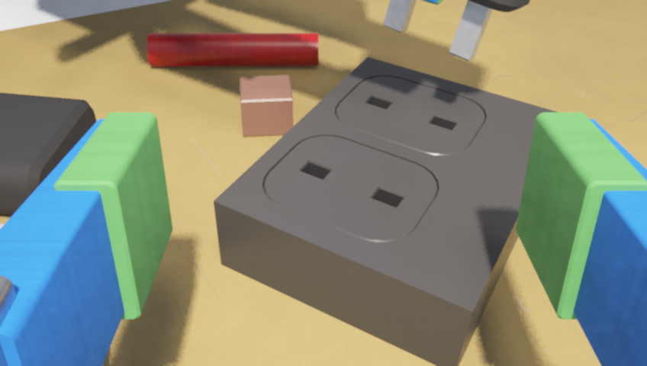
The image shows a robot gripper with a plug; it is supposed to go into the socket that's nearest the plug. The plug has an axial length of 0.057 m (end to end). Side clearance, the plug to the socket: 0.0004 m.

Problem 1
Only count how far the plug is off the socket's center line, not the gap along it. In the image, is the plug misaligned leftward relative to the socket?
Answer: No
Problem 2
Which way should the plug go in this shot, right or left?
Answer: It should go left.
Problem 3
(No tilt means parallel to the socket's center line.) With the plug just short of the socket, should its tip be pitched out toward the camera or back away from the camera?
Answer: Back away from the camera
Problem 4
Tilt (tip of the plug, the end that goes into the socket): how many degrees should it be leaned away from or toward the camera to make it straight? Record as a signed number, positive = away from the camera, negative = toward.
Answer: 12.0°
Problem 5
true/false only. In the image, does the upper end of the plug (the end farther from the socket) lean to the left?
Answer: false
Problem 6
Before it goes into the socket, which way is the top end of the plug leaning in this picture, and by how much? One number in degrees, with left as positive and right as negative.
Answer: -10.3°
